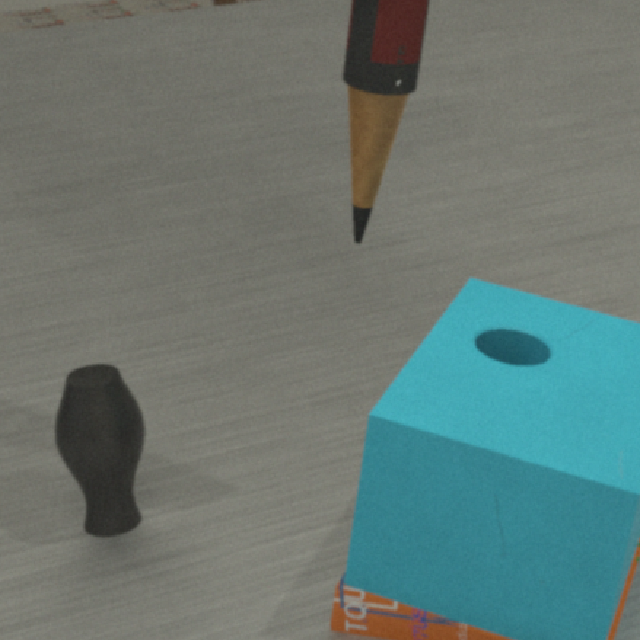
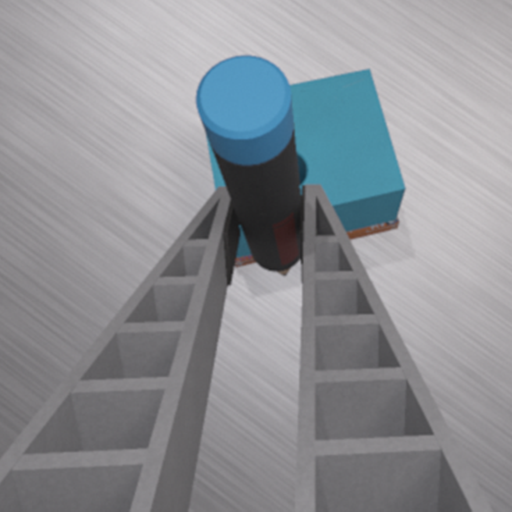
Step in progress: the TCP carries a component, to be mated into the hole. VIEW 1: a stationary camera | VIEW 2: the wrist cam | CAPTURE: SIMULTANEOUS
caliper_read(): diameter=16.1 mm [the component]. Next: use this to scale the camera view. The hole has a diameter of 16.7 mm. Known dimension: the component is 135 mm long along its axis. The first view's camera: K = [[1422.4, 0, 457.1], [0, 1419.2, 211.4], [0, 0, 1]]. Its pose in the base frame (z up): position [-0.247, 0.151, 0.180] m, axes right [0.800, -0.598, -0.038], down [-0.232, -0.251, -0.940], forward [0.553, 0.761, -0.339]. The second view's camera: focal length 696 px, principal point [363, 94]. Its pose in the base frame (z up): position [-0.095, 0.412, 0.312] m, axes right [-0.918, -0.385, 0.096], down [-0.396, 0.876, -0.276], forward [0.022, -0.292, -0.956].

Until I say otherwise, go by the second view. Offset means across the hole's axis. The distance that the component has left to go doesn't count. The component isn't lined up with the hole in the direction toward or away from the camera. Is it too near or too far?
Too near
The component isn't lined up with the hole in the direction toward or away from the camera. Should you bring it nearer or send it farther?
Farther
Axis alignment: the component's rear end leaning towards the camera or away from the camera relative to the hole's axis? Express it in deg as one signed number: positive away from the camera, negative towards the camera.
0
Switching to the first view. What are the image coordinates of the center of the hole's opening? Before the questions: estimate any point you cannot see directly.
[513, 345]
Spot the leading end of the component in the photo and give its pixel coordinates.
[357, 242]
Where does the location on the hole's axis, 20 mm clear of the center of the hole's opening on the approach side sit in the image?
[528, 262]
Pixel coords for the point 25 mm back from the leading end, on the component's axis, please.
[371, 139]
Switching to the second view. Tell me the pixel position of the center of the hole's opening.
[285, 170]
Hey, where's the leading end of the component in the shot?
[284, 273]
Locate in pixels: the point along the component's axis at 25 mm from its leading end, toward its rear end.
[280, 255]
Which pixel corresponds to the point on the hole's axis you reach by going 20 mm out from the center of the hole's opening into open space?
[282, 150]
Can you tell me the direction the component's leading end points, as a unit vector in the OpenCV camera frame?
[-0.05, 0.46, 0.89]
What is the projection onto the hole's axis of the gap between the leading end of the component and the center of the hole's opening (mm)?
10.4
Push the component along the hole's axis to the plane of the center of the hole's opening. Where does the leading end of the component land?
[286, 280]
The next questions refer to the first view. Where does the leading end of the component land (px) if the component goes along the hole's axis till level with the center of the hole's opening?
[352, 283]
